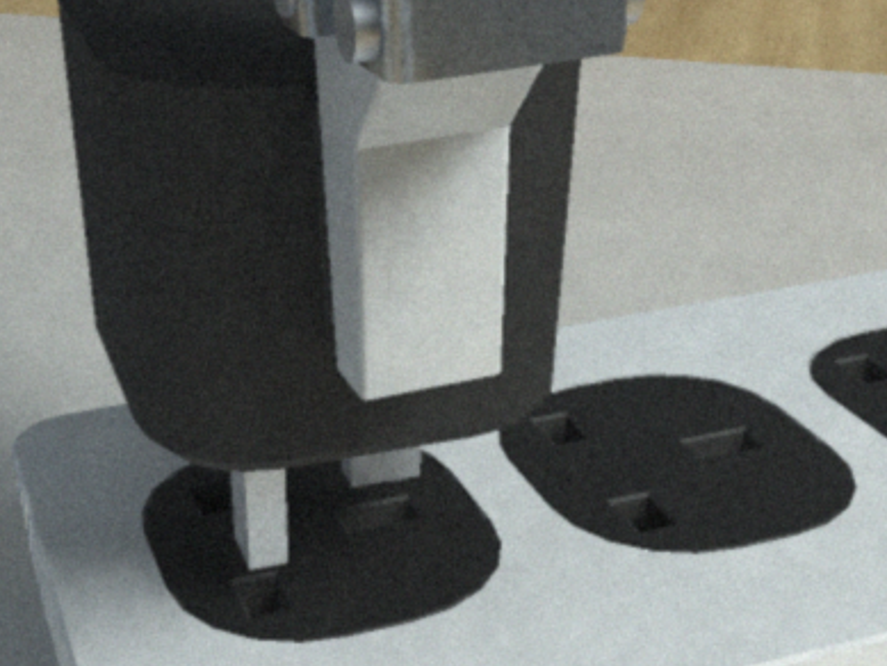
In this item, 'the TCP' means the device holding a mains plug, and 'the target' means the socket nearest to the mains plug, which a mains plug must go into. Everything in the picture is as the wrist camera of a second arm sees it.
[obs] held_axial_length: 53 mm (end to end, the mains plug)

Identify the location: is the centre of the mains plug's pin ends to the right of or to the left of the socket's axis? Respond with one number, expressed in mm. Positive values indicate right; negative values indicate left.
0.3

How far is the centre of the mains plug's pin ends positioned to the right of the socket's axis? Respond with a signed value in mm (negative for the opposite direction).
0.3

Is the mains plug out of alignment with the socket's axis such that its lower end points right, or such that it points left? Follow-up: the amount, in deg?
2° left

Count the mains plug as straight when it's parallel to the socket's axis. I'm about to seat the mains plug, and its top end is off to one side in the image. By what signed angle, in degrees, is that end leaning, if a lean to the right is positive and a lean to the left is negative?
2°

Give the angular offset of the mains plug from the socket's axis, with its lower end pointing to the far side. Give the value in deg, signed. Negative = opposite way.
1
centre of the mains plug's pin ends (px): (317, 486)
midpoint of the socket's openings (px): (317, 525)
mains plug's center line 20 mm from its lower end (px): (314, 322)
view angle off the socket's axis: 58°
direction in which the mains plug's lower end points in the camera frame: [0.00, 0.81, 0.58]
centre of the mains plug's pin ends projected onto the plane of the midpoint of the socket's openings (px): (319, 529)
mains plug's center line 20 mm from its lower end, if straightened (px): (308, 321)
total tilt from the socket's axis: 2°
